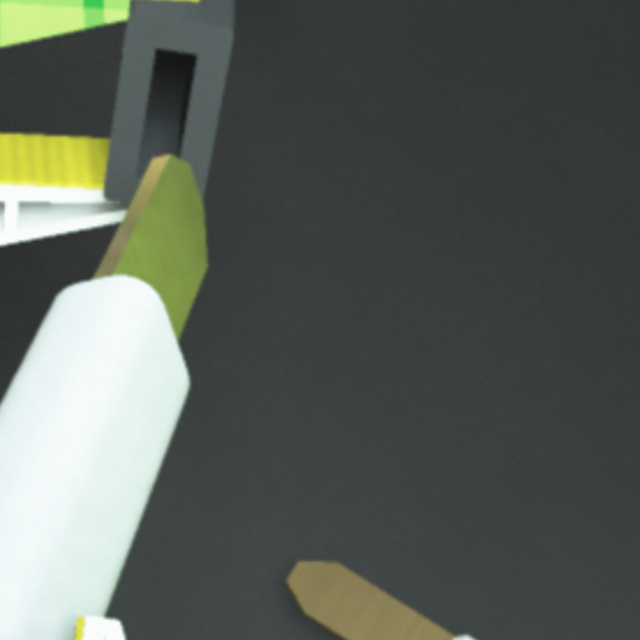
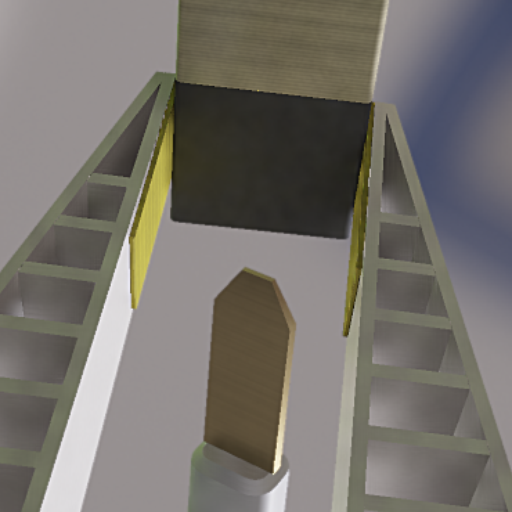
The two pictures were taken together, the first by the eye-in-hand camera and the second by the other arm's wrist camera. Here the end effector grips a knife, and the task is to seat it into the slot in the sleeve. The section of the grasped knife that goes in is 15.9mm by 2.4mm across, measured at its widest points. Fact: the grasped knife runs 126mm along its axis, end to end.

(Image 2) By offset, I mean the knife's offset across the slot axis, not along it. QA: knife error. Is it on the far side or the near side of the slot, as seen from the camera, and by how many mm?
Far side, 4.3 mm
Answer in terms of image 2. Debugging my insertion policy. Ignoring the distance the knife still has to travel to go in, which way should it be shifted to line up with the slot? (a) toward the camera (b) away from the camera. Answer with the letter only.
a
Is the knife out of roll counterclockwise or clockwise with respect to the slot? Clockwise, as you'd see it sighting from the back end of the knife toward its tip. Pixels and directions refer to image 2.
counterclockwise
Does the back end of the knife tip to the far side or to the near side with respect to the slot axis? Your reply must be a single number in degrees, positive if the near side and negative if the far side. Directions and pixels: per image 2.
10
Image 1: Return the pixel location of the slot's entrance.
[165, 117]
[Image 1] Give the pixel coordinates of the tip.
[192, 186]
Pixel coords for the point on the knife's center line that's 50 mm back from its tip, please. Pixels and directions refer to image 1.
[107, 379]
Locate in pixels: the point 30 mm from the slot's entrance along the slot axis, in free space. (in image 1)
[156, 220]
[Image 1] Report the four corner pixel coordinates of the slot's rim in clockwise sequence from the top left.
[155, 47], [198, 54], [175, 183], [135, 177]
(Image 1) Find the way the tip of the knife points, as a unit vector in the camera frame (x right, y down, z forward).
[0.24, -0.63, 0.74]
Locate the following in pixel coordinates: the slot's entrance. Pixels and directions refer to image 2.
[263, 201]
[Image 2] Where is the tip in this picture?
[258, 274]
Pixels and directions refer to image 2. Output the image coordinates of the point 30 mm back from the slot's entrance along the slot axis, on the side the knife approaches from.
[249, 331]
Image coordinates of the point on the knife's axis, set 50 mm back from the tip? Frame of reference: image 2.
[238, 486]
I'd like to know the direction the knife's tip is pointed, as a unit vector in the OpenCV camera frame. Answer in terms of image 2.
[0.11, -0.89, -0.44]
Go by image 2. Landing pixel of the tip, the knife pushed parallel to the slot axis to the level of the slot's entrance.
[267, 185]
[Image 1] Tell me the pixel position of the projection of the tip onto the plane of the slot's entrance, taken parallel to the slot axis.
[196, 119]
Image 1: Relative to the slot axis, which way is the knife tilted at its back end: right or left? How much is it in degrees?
left, 9°
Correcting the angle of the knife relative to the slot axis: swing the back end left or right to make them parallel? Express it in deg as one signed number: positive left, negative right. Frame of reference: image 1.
-9
